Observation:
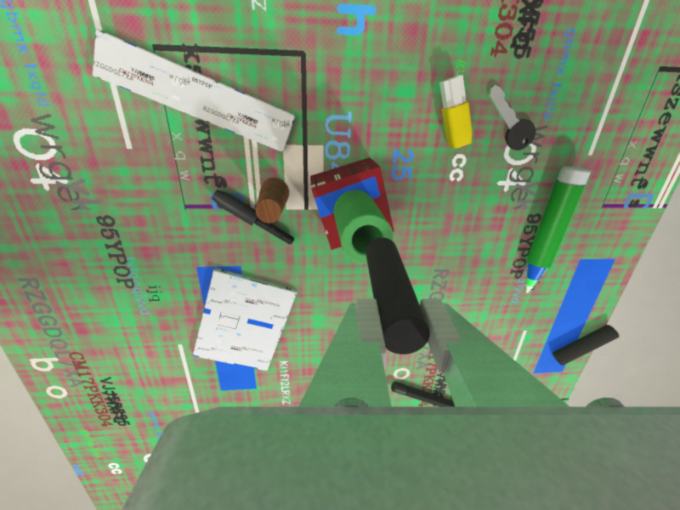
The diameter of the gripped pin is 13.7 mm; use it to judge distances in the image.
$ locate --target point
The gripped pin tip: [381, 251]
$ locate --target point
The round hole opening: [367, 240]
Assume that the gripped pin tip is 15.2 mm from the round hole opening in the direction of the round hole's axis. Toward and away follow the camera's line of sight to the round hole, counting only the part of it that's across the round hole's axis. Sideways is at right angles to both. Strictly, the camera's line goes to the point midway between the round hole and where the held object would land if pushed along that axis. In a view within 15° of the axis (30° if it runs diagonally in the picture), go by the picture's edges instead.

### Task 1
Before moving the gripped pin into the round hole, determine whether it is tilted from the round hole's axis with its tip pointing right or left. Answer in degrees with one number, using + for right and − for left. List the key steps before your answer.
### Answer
Tip at [381, 251]
50 mm back along its center line: [401, 324]
If it were straight, that would be at [417, 323]
The difference has a component of 14.2 px left
At about 3.42 px/mm, that's 14.2 / 3.42 = 4.2 mm
Its rear end leans asin(4.2 / 50) = 5° that way, so its tip points right
Answer: 5
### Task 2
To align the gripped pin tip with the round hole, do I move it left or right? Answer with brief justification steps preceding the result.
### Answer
Tip at [381, 251], round hole at [367, 240]
Gap along the axis ≈ 15.2 mm
Pushed straight in, it lands at [374, 237]
Its miss has a component of 7.2 px right
Scale that way ≈ 2.1 px/mm
Offset = 7.2 / 2.1 = 3.4 mm
Answer: Left
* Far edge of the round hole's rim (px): [373, 252]
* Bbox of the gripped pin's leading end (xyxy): [367, 238, 395, 263]
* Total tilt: 5 degrees
